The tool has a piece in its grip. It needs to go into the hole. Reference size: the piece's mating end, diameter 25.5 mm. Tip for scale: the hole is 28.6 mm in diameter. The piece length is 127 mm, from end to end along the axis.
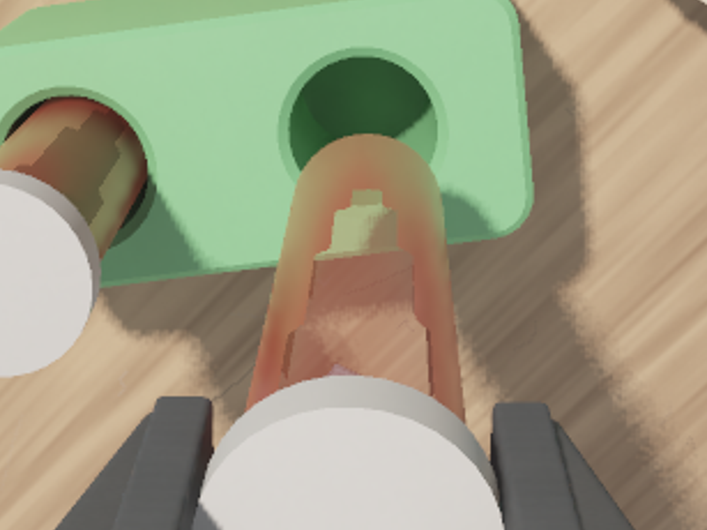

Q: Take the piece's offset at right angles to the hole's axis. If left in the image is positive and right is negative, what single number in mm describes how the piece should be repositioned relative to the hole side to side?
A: +1.0 mm

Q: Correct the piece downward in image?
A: No

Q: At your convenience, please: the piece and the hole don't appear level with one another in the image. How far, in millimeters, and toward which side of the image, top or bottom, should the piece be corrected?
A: Toward the top, 4.6 mm

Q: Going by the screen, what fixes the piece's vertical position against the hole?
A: Bring it higher
